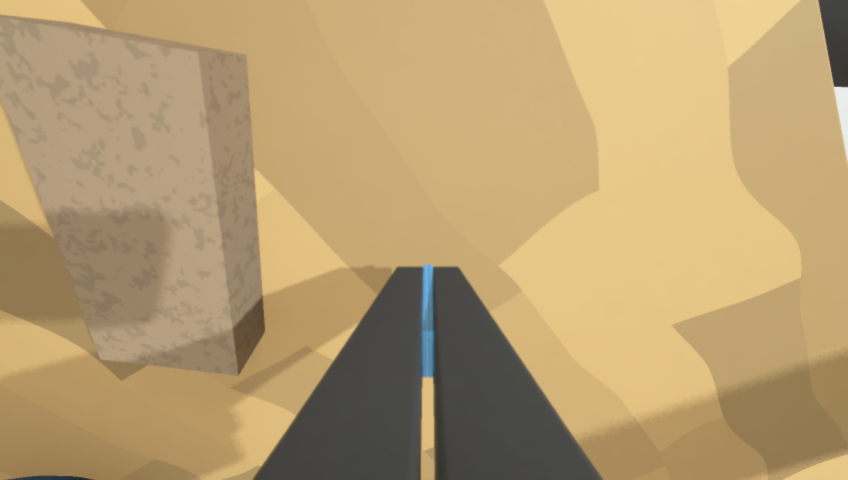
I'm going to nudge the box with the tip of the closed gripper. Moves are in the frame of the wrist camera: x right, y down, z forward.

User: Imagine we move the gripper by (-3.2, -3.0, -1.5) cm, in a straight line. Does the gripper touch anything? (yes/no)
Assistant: no

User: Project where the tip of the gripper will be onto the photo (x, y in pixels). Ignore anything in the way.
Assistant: (306, 176)
